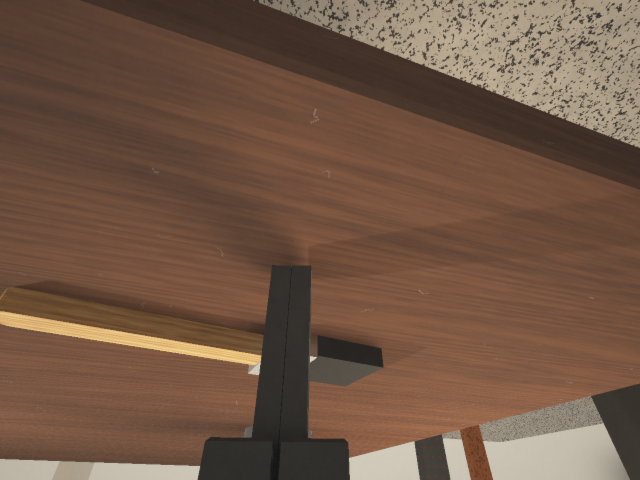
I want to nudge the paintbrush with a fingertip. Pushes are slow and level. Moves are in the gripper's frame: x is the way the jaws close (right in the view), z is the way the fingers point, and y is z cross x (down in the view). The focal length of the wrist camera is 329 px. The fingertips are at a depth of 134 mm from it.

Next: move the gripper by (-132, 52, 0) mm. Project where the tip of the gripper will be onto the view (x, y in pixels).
(48, 329)

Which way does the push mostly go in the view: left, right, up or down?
left

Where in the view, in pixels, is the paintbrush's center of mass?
(251, 349)

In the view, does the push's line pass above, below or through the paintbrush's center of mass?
Above it

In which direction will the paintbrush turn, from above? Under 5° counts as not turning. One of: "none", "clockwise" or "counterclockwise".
counterclockwise

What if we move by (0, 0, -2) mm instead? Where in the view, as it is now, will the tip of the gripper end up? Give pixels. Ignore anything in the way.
(292, 285)

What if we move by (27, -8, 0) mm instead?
(361, 271)

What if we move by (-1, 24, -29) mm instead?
(290, 372)
